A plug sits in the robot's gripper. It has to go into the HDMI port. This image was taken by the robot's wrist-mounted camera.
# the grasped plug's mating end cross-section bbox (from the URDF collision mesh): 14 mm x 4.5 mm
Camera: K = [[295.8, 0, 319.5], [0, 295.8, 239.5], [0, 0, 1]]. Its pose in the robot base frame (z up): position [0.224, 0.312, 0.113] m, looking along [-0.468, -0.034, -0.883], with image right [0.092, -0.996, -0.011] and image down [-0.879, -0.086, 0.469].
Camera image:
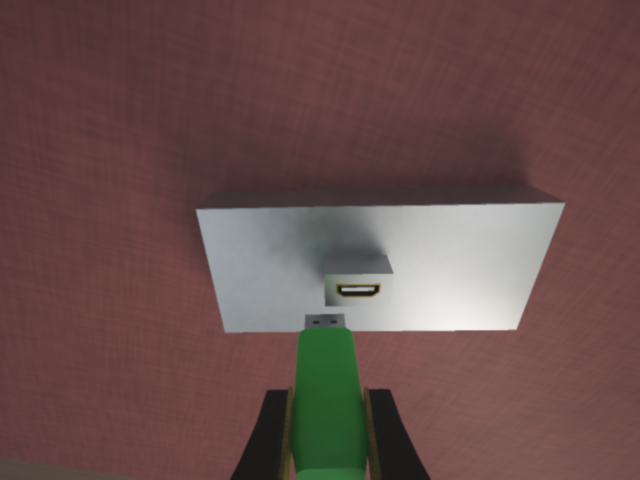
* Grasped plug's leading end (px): [324, 318]
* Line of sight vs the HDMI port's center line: 38.2°
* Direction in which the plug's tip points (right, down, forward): [-0.02, -0.48, 0.88]
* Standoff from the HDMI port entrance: 0.3 mm
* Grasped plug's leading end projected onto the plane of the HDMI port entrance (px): [324, 317]
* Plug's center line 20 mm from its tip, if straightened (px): [324, 364]
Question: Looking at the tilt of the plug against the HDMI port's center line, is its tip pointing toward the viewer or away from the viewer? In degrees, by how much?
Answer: 0.9° toward
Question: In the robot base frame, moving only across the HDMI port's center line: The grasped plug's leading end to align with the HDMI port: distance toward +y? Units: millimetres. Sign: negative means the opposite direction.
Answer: -10.3
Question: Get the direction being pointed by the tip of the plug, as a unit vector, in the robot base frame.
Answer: [0.01, 0.03, -1.00]
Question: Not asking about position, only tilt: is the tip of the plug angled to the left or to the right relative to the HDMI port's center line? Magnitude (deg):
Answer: 1.4° left
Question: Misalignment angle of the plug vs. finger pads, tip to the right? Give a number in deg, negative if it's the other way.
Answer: -1.4
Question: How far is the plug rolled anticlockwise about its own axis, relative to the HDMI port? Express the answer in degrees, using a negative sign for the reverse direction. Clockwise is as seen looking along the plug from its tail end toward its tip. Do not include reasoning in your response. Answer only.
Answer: 0.0
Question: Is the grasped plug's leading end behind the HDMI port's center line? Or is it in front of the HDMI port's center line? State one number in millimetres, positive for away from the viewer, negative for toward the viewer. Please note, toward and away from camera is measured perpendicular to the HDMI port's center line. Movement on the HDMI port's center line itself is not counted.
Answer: 11.2
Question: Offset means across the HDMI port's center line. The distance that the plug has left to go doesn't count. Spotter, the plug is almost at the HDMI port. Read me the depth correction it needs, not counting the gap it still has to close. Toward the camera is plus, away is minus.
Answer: +11.2 mm
